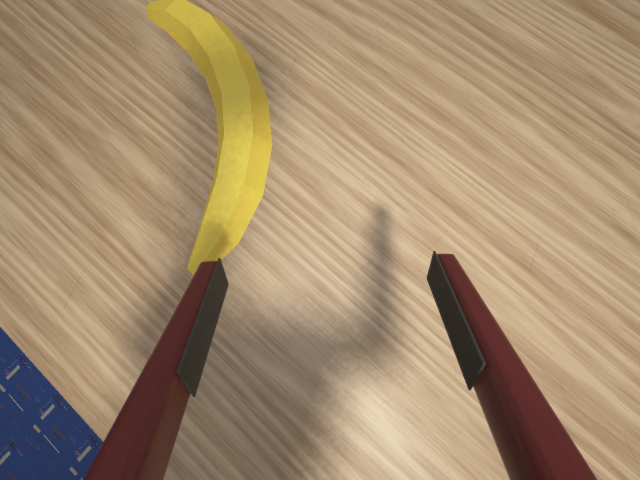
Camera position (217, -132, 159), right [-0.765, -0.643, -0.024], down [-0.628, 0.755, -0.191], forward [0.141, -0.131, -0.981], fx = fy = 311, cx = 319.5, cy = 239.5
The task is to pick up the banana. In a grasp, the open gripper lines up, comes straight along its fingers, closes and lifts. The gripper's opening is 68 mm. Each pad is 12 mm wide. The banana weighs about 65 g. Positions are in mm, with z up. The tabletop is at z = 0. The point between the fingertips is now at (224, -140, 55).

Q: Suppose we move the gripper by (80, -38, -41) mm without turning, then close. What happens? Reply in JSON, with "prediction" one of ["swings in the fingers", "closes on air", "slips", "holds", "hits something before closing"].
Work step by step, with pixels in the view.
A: Open fingertips: (189, 121) and (321, 116)
Their height above the table: 15 mm
Way in: clear.
The fingers overlap it by 22 mm from their tips.
Width at the pads: 28 mm
Once gripped, the pads press on it about 10° from head-on.
Weight: about 65 g
Center of mass: (223, 110)
The pads can hold that.
Answer: {"prediction": "holds"}
